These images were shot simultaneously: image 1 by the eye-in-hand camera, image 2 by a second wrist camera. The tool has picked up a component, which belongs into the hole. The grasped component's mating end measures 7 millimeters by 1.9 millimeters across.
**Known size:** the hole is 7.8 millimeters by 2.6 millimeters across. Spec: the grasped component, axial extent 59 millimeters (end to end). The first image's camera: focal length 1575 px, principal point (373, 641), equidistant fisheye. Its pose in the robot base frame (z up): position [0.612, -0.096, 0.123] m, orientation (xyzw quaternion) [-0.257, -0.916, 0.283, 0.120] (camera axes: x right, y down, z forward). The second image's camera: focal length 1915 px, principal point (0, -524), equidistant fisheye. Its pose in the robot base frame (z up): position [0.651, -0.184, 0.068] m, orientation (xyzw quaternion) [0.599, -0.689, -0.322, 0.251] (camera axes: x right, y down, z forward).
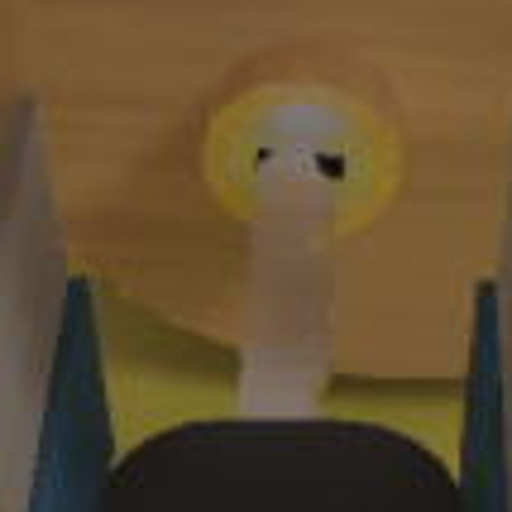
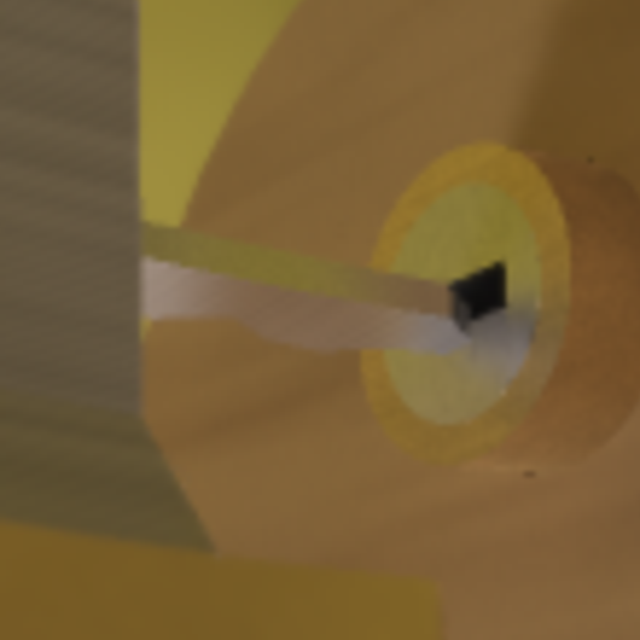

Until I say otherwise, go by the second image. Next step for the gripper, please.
Tilt the component's tail end 4.3° nearer to the camera, pivoting on its tip. Turn it 2.8° clockwise, as seen from its tail end. Shift the component 1.5 mm toward the top of the picture and 0.6 mm further from the camera. Then guide it straight in.
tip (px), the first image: (300, 151)
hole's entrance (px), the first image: (300, 163)
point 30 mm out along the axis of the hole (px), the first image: (263, 404)
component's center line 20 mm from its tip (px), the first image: (291, 312)
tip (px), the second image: (457, 331)
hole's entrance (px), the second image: (458, 303)
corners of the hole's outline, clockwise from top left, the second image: (412, 300), (505, 258), (508, 306), (414, 345)
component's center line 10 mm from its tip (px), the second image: (293, 301)
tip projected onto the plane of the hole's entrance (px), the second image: (461, 331)
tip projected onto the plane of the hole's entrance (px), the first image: (301, 149)
